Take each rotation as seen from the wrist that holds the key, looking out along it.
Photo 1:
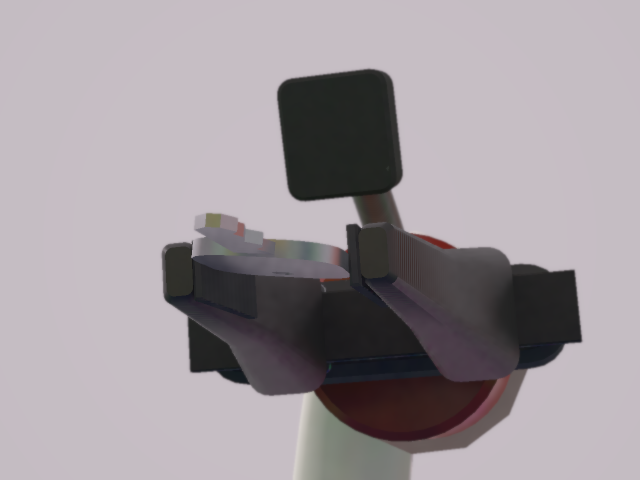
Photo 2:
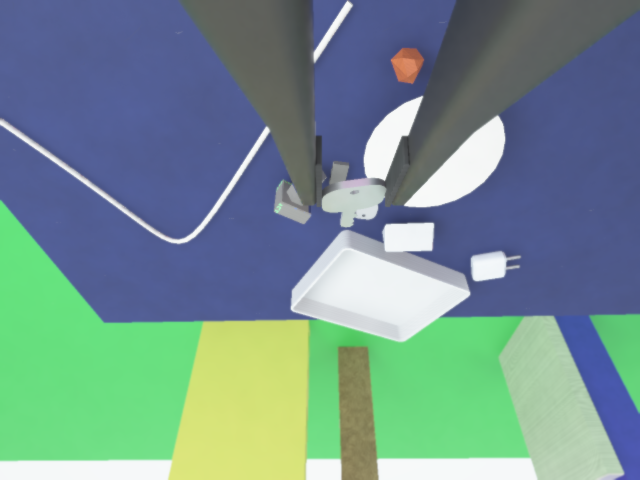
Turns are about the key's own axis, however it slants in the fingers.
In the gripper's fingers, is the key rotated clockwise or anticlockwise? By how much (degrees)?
anticlockwise, 8°
